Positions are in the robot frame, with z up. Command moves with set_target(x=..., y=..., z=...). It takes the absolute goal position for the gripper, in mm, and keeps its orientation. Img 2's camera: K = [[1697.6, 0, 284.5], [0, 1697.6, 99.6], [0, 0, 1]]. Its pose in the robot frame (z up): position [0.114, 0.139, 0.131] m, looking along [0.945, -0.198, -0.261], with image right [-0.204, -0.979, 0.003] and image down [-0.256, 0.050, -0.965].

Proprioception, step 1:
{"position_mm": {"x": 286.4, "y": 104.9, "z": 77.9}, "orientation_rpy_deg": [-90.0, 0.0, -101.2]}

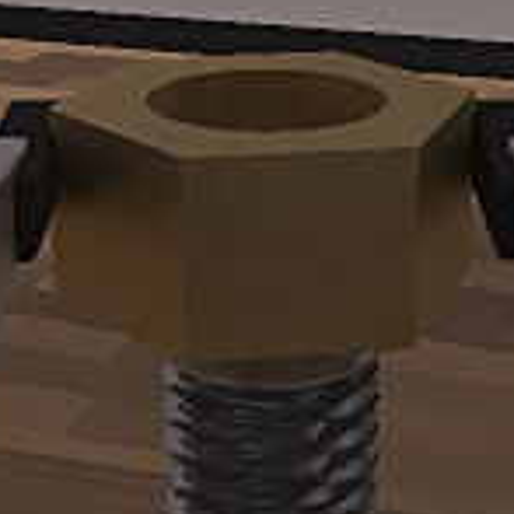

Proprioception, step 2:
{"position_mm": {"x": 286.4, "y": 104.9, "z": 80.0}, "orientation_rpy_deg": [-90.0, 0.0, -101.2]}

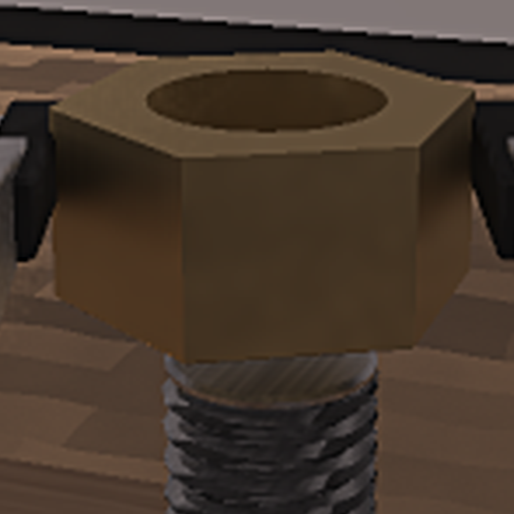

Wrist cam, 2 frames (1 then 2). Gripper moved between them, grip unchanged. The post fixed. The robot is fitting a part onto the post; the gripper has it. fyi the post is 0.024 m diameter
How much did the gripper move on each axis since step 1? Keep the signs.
{"x": 0.0, "y": 0.0, "z": 2.1}
